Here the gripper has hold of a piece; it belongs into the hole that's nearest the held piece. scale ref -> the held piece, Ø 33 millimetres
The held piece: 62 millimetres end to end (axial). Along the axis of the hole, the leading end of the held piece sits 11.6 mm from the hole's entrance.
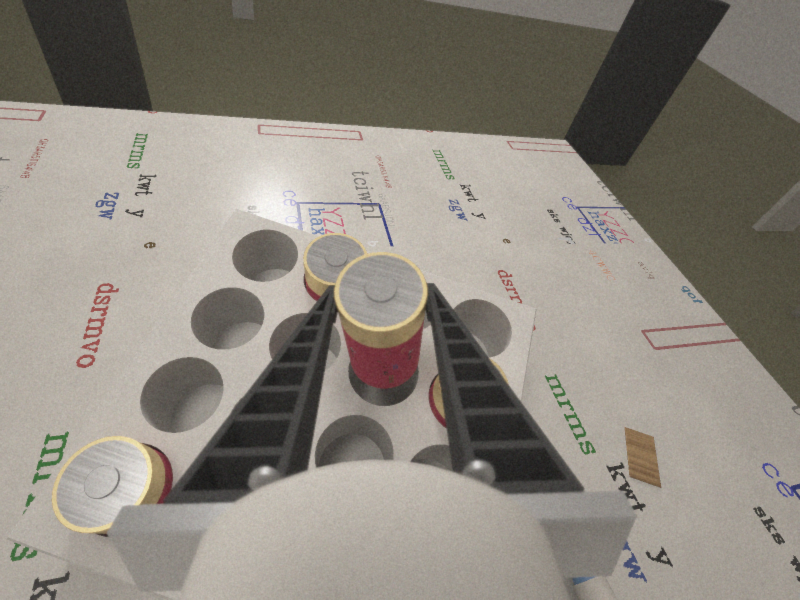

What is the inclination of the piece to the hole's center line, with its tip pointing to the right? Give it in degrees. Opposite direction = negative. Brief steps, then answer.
Tip at (384, 355)
50 mm back along its center line: (381, 304)
If it were straight, that would be at (397, 305)
The difference has a component of 15.7 px to the left
At about 2.66 px/mm, that's 15.7 / 2.66 = 5.9 mm
Its tail end leans asin(5.9 / 50) = 7° that way, so its tip points to the right
Answer: 7

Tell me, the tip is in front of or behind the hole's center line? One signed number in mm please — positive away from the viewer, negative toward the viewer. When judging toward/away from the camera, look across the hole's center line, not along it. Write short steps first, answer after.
Tip at (384, 355), hole at (383, 371)
Gap along the axis ≈ 11.6 mm
Pushed straight in, it lands at (382, 363)
Its miss has a component of 6.5 px away from the viewer
Scale that way ≈ 1.89 px/mm
Offset = 6.5 / 1.89 = 3.4 mm
Answer: 3.4
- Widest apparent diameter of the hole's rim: 71 px
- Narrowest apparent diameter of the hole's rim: 67 px
